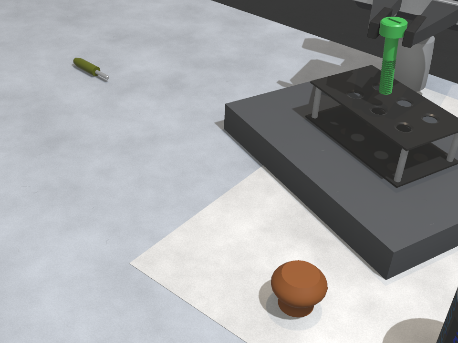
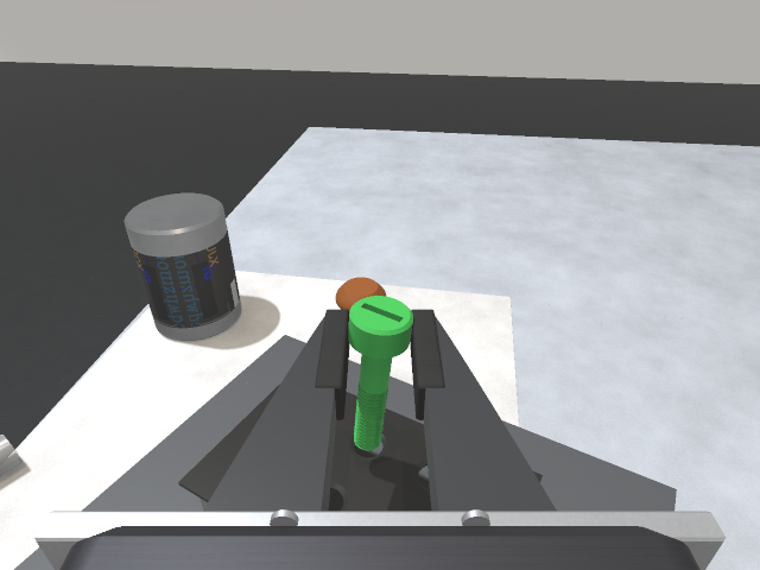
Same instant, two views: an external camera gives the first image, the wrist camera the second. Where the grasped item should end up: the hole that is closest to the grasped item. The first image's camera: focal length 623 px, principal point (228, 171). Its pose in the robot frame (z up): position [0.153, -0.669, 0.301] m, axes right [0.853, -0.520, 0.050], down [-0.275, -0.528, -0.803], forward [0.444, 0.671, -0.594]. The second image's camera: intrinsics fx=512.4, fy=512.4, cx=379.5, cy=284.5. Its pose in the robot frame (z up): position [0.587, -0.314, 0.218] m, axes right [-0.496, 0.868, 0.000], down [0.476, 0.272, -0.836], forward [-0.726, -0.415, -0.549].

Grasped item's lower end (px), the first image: (385, 92)
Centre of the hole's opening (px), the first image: (378, 110)
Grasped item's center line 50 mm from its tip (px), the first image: (393, 29)
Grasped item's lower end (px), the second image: (367, 440)
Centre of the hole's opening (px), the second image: (368, 444)
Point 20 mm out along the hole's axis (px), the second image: (367, 407)
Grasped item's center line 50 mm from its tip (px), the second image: (379, 330)
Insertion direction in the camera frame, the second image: [0.00, 0.84, 0.55]
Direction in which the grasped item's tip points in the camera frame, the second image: [-0.09, 0.83, 0.55]
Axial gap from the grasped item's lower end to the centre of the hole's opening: 12.0 mm
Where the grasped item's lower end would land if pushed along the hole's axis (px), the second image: (367, 462)
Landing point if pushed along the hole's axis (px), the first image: (382, 105)
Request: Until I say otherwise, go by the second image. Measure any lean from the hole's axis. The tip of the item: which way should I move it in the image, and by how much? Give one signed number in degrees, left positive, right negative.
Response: -5°
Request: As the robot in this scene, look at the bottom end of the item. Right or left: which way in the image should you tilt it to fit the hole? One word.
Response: right
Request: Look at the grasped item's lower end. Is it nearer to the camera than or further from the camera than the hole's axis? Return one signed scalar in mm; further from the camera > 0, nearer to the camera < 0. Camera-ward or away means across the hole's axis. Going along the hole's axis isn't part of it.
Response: -8.1
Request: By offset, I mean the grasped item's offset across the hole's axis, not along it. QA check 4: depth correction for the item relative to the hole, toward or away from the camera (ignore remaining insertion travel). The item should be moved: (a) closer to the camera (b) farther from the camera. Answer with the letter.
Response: b
